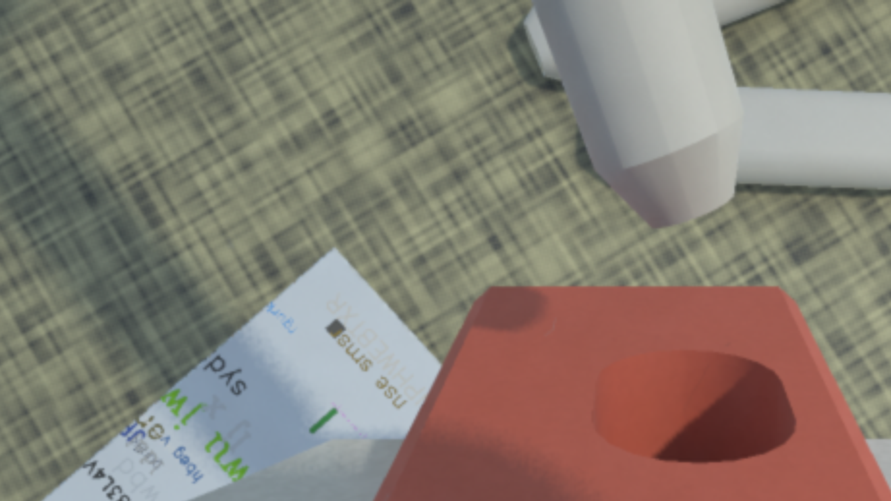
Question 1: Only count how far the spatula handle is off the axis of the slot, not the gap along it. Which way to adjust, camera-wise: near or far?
Near.

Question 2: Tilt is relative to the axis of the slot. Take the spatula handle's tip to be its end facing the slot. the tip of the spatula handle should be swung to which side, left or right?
left

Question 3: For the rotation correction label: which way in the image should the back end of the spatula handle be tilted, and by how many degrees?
Right, 20.5°
